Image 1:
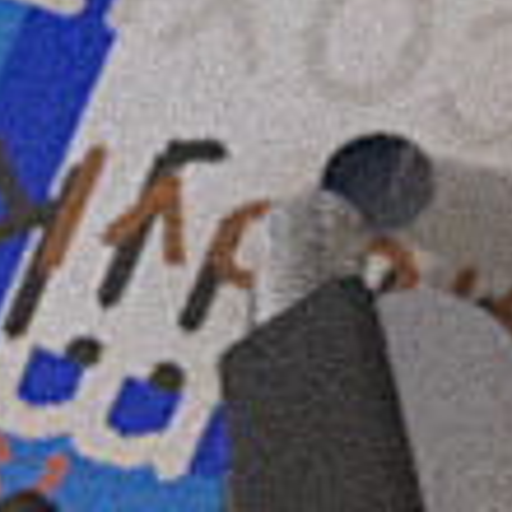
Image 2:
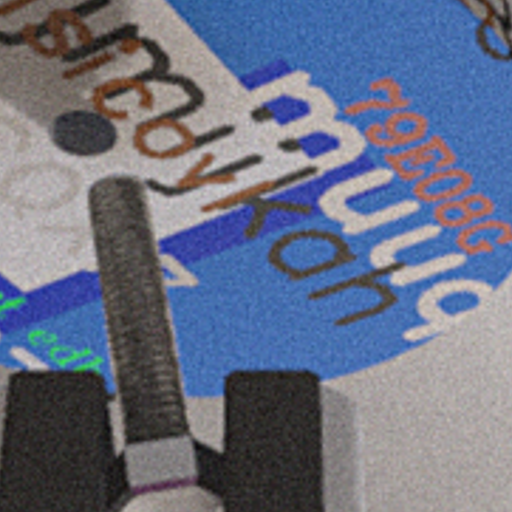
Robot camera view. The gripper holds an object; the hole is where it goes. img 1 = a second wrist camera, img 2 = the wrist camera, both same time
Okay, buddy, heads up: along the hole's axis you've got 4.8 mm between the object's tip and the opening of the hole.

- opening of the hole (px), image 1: (377, 183)
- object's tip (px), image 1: (313, 233)
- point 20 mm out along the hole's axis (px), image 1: (436, 413)
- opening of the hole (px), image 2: (83, 134)
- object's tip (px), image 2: (117, 191)
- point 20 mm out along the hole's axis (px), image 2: (68, 309)
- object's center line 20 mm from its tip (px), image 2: (147, 377)
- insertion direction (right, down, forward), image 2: [0.00, -0.82, 0.58]
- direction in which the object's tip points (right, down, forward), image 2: [-0.18, -0.84, 0.51]
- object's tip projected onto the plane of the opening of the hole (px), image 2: (120, 152)
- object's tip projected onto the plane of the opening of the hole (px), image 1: (303, 183)
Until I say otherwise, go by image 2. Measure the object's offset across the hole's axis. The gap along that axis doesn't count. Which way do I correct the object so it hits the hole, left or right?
left
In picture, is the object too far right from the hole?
Yes
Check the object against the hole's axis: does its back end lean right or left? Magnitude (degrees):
11 degrees right
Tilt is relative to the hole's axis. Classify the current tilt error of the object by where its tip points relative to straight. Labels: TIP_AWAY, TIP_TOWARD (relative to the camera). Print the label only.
TIP_TOWARD
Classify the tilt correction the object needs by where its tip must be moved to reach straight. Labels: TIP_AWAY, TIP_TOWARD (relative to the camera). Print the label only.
TIP_AWAY
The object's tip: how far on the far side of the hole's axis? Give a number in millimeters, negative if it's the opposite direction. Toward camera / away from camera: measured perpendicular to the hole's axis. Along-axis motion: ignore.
2.1
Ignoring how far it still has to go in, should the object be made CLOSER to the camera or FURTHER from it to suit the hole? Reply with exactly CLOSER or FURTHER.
CLOSER
